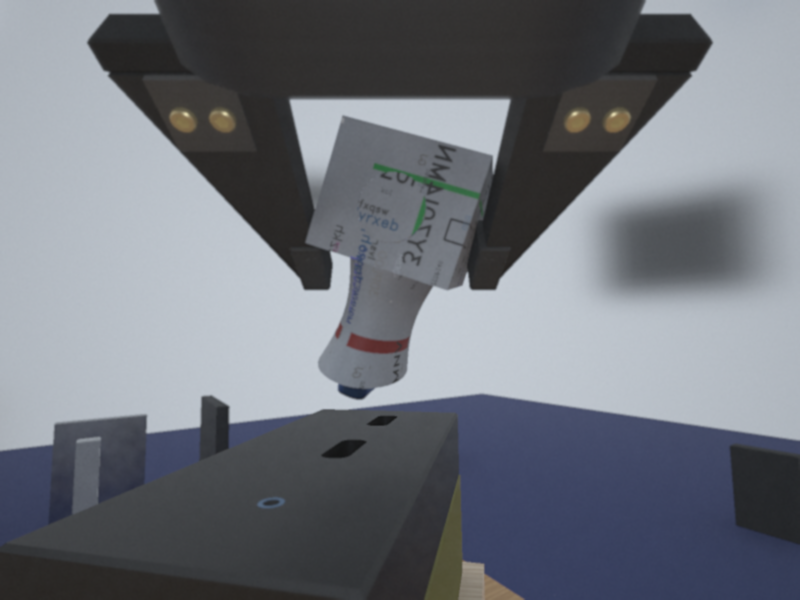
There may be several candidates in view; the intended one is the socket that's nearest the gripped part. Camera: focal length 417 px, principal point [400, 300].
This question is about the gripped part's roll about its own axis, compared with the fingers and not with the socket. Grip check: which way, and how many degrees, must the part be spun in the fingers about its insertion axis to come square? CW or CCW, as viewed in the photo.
CCW 13°
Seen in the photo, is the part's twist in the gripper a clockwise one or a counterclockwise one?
It's a clockwise twist.
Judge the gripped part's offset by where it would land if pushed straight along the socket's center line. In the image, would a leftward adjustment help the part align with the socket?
Yes
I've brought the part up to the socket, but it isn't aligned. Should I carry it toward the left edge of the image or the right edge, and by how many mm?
The left edge, 4.7 mm
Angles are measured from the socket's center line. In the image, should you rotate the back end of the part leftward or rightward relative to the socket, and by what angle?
Leftward, 17°
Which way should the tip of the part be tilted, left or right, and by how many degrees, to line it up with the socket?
Right, 17 degrees
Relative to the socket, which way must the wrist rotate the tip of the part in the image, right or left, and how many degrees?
Right, 17 degrees
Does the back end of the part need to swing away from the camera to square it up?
Yes
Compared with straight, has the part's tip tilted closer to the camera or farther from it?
Farther from the camera.
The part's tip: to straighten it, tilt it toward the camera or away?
Toward, by 15°.
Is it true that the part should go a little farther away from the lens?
Yes
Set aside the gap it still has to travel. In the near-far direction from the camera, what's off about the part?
It's too near the camera.
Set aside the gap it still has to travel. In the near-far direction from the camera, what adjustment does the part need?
Move it farther from the camera.
